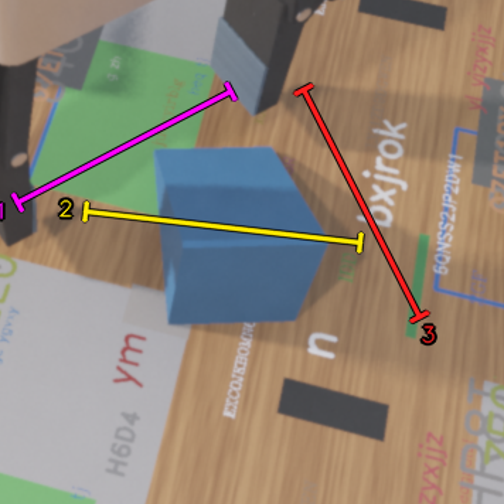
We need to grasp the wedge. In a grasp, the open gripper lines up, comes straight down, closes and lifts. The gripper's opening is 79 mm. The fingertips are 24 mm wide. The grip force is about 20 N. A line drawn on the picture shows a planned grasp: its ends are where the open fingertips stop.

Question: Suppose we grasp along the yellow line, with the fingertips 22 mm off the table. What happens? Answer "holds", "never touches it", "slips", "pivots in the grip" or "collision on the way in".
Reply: holds
